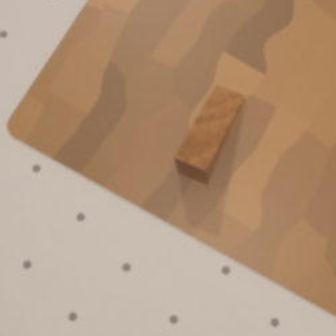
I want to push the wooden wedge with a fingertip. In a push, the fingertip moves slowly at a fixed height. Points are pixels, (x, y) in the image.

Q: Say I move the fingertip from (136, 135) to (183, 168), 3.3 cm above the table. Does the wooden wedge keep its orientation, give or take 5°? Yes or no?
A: No
